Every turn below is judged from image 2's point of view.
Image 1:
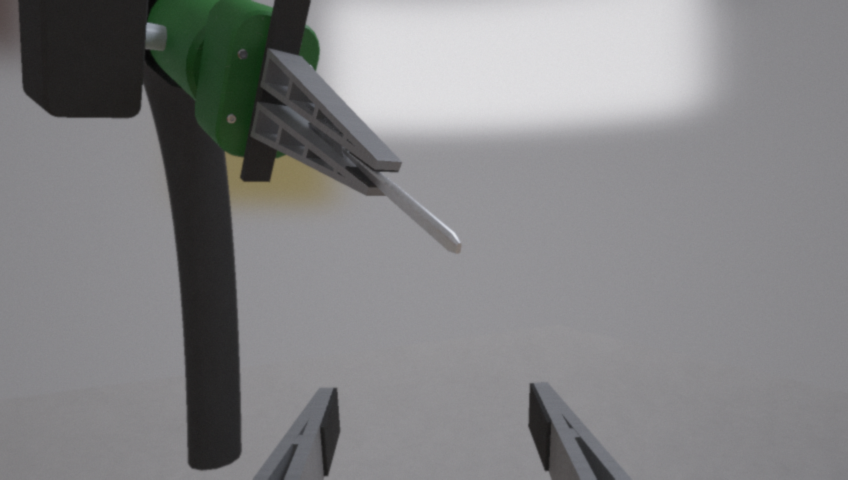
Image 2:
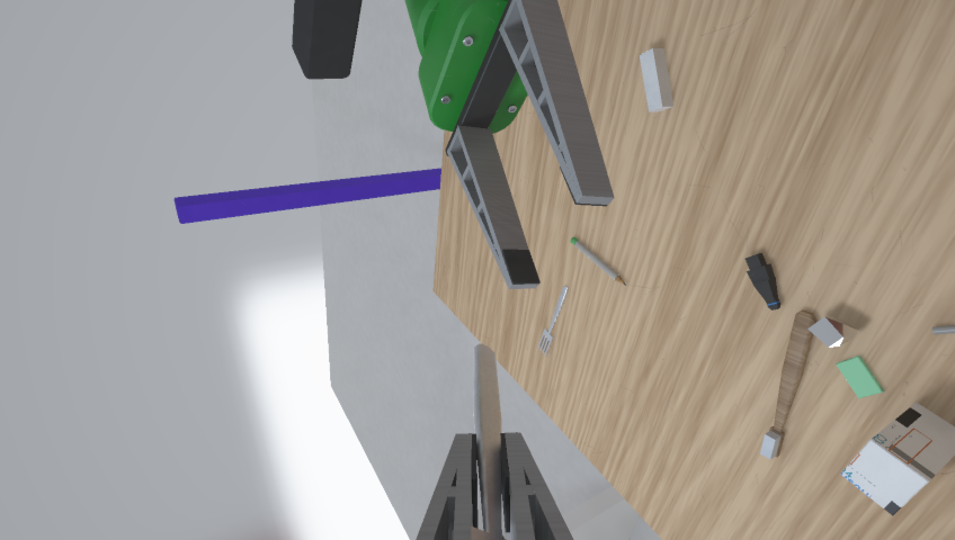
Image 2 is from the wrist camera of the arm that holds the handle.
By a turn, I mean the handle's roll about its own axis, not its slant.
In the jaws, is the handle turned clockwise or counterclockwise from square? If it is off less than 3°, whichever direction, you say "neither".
Clockwise
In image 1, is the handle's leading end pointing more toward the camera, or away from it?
Toward
